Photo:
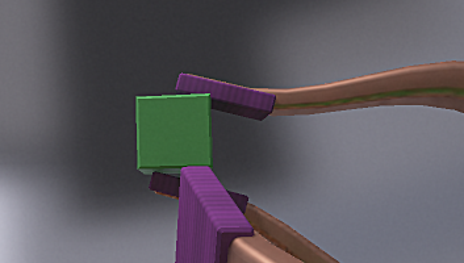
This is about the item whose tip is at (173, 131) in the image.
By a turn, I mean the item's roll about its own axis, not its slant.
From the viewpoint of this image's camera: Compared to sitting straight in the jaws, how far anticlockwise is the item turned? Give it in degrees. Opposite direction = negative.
16

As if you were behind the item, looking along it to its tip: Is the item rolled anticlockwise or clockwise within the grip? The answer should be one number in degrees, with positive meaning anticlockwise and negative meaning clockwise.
-16

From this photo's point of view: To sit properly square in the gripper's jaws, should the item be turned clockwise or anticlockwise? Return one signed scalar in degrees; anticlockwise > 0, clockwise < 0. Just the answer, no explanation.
-16

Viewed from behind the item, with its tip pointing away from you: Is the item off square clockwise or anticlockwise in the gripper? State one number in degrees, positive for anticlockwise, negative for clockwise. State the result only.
-16
